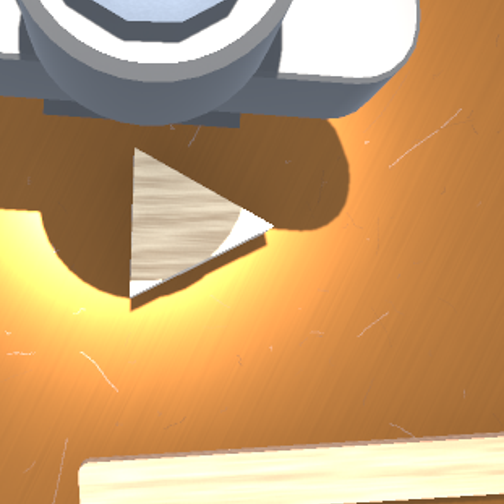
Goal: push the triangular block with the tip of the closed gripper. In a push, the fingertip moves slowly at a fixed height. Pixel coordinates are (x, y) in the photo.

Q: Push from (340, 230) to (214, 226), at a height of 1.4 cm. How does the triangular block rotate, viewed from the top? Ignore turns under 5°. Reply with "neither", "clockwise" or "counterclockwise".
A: neither

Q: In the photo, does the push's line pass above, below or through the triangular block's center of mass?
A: Through it

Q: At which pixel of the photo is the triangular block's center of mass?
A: (177, 226)

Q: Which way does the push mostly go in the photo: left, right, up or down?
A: left
